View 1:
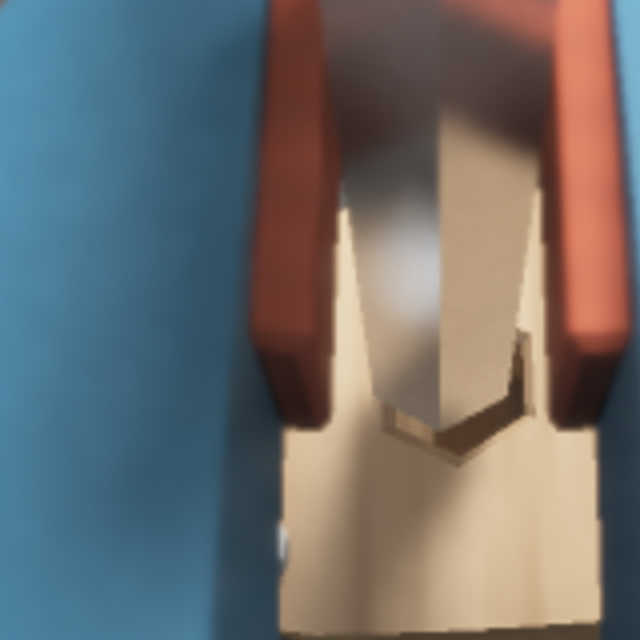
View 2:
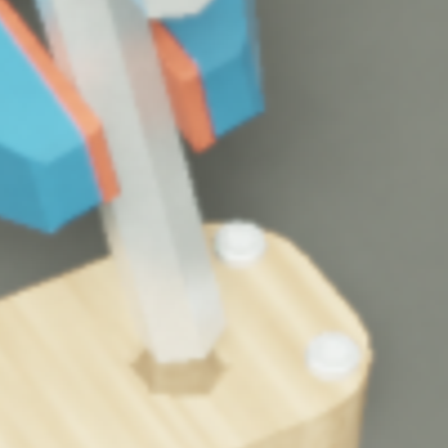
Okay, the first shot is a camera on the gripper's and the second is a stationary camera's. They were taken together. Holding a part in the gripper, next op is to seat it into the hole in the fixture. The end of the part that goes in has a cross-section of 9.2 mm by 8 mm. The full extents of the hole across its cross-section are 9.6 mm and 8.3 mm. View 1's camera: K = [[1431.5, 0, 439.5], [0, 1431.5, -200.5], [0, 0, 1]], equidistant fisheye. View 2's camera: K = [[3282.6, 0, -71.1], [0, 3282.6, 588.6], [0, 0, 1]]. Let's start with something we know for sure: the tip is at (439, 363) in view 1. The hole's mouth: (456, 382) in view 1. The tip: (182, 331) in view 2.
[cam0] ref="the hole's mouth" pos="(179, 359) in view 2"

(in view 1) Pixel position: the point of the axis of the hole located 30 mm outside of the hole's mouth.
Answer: (309, 182)
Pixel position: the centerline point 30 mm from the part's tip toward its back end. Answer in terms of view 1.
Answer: (439, 139)
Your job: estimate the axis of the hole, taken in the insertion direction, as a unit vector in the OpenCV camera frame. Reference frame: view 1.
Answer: [0.23, 0.64, 0.73]
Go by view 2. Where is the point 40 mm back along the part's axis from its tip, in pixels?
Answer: (108, 68)
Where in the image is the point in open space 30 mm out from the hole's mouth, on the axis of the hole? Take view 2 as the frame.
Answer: (192, 142)
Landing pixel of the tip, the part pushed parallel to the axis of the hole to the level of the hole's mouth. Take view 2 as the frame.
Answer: (180, 359)
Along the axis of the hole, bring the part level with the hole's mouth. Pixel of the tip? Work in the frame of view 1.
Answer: (455, 383)
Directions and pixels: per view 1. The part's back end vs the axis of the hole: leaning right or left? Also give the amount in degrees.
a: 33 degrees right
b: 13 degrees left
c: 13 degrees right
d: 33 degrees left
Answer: c
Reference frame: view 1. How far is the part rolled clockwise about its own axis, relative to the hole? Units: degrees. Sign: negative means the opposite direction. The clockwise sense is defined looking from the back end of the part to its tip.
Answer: +1
